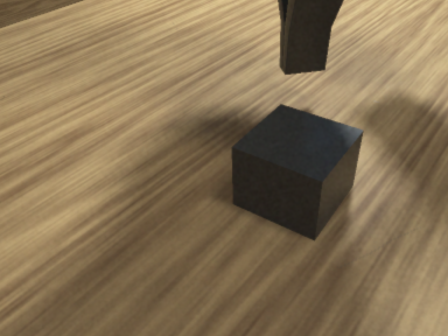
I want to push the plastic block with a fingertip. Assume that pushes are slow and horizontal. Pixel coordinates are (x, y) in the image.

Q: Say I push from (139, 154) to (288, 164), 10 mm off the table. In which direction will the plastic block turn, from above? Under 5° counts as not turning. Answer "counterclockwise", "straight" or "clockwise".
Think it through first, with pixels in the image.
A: In the image, it goes mostly right.
The center of mass is at (296, 168). Projected to the push's height, it's at (295, 176).
The push's line passes above the center of mass.
Pushing right, above the center of mass, turns it clockwise.
Answer: clockwise
